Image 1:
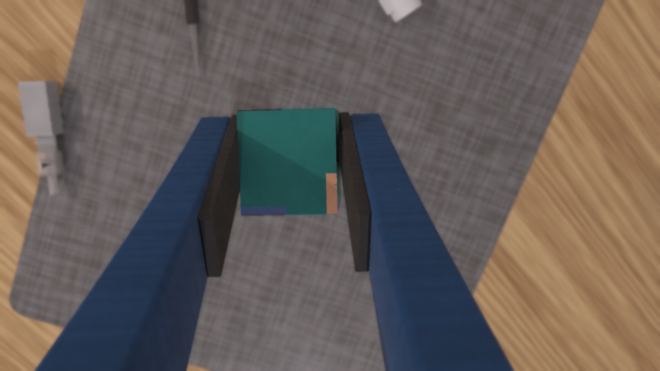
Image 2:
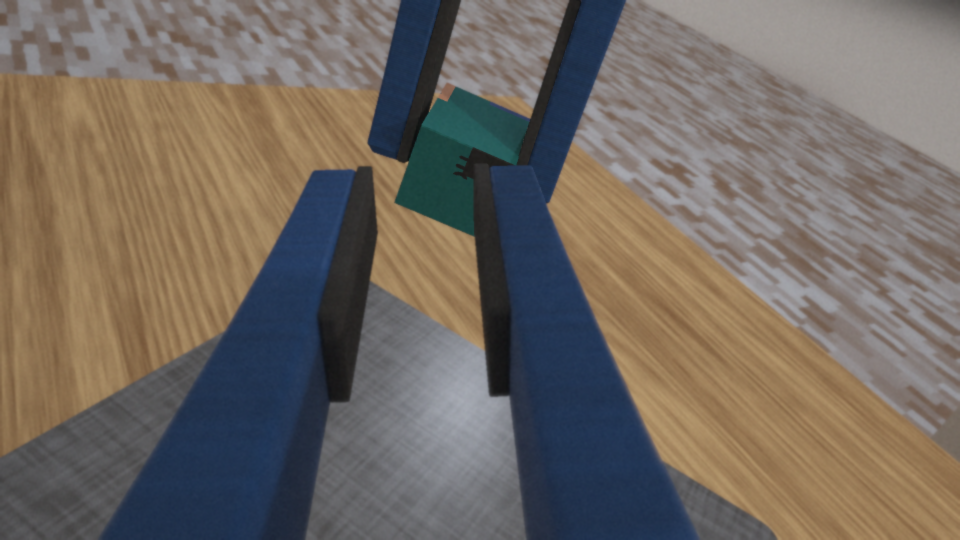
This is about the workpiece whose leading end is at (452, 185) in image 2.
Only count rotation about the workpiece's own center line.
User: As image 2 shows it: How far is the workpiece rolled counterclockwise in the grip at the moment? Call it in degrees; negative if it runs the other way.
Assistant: -6
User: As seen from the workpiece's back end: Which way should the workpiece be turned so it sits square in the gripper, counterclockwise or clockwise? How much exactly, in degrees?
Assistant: Clockwise, 6°
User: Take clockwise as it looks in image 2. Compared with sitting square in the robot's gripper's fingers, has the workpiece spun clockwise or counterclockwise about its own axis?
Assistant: Clockwise
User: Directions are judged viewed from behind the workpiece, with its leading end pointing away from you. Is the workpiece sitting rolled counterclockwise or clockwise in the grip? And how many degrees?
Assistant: Counterclockwise, 6°
